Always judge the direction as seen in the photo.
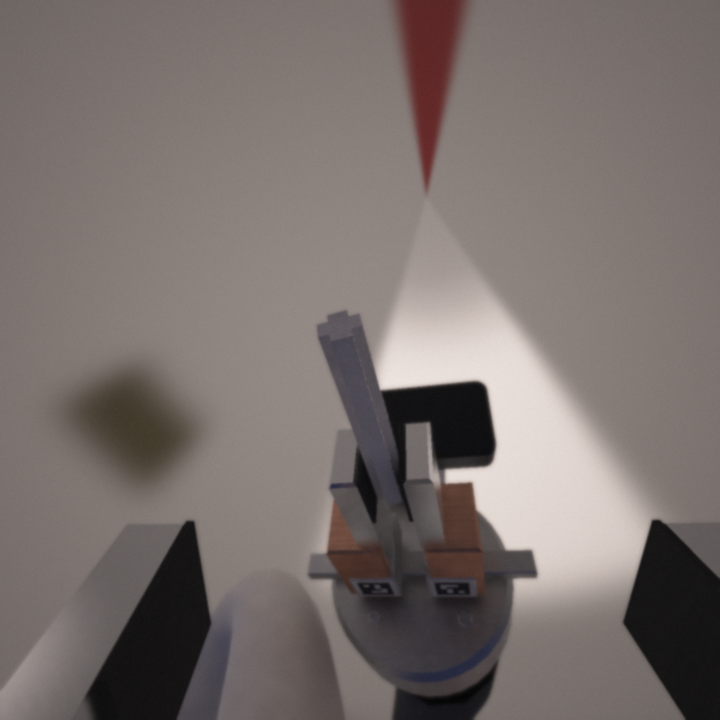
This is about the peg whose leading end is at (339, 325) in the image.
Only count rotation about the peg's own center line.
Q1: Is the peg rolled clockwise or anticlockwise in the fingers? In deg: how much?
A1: Anticlockwise, 12 deg
